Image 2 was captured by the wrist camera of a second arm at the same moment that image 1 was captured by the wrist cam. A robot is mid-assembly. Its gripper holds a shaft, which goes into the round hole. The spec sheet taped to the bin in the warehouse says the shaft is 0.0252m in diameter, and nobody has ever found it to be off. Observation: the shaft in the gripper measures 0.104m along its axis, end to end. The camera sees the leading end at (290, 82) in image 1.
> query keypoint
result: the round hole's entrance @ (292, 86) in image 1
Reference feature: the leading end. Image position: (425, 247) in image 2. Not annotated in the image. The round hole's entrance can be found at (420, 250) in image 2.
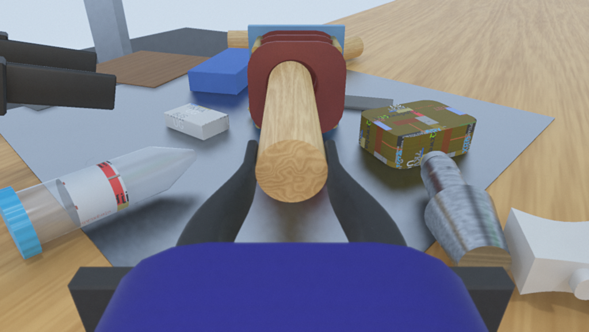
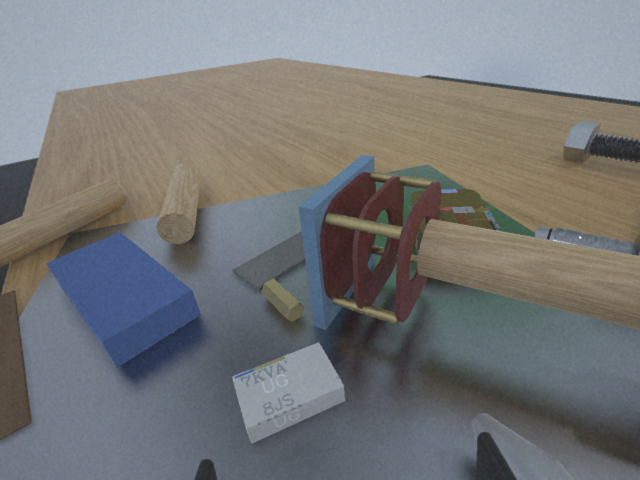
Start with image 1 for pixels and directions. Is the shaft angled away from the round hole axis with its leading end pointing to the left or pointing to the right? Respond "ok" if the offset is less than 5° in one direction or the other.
ok
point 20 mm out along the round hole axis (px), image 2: (466, 260)
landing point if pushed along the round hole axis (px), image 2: (420, 245)
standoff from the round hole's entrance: 2.5 mm
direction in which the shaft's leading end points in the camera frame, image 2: [-0.87, -0.21, 0.45]
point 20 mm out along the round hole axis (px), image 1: (292, 97)
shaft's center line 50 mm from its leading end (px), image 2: (556, 275)
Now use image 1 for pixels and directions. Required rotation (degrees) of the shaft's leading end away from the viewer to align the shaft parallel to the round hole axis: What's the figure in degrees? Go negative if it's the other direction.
0.0
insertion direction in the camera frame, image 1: [0.00, -0.49, 0.87]
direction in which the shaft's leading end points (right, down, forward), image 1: [-0.01, -0.49, 0.87]
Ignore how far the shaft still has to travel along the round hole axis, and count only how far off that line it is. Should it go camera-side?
No.
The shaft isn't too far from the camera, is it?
No, it isn't.
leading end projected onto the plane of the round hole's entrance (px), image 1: (290, 81)
